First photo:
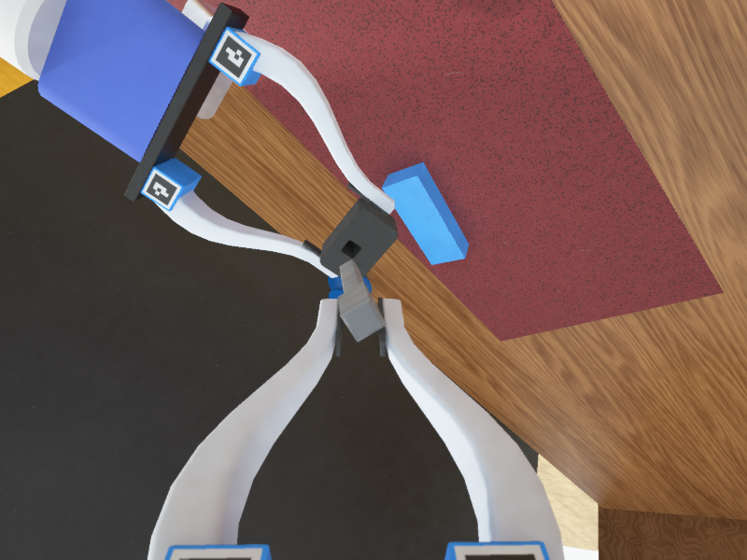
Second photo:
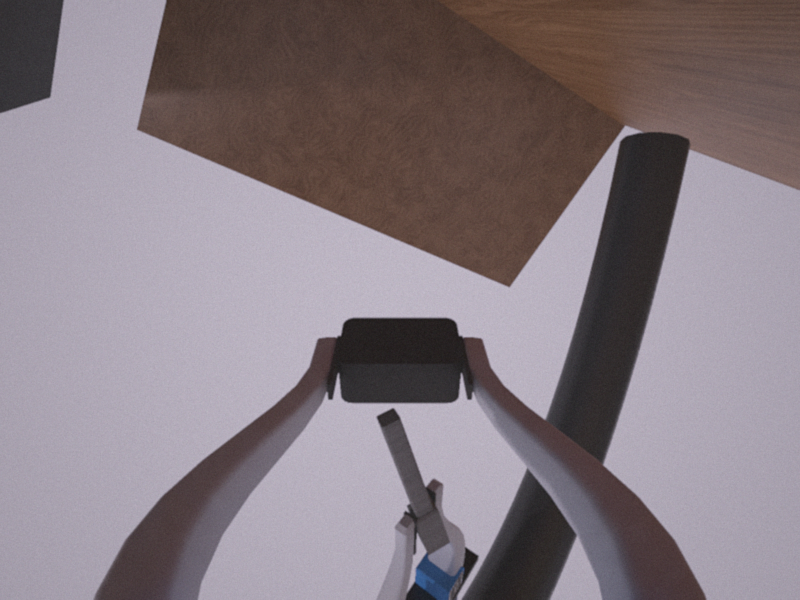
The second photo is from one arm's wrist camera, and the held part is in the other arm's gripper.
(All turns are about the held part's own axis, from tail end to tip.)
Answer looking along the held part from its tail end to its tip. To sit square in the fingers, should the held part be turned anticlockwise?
No
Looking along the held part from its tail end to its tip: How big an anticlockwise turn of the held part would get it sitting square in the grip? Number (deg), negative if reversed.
-31
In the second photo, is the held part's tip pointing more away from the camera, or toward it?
Toward
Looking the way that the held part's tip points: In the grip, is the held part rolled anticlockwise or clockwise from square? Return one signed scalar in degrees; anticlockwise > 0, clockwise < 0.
31
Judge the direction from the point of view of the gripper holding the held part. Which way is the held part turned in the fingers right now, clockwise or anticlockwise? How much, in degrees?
31° anticlockwise
